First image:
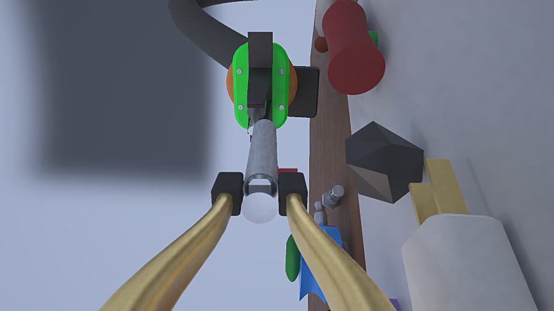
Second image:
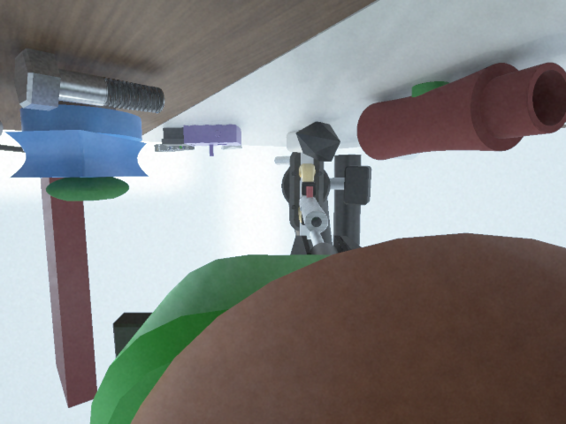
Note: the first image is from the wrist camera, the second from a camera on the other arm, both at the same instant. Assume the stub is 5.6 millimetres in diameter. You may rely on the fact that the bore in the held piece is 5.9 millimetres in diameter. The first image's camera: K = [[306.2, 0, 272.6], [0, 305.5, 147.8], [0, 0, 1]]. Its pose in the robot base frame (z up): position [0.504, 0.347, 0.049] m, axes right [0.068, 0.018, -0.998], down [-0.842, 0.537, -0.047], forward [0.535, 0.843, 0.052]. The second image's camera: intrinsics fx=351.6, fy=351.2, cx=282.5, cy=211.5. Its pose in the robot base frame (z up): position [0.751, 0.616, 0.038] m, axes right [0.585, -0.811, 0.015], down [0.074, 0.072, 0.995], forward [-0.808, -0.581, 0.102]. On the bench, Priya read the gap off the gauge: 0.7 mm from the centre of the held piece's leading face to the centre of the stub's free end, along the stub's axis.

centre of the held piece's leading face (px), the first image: (264, 130)
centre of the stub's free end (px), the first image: (252, 130)
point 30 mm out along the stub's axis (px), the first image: (249, 150)
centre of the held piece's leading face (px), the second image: (316, 222)
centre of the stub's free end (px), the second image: (314, 234)
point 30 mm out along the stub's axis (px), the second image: (310, 223)
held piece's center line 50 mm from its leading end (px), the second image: (309, 207)
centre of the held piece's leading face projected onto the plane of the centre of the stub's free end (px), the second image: (316, 222)
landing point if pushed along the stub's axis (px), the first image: (264, 129)
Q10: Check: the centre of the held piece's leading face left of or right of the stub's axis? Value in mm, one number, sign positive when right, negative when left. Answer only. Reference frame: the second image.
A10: +1
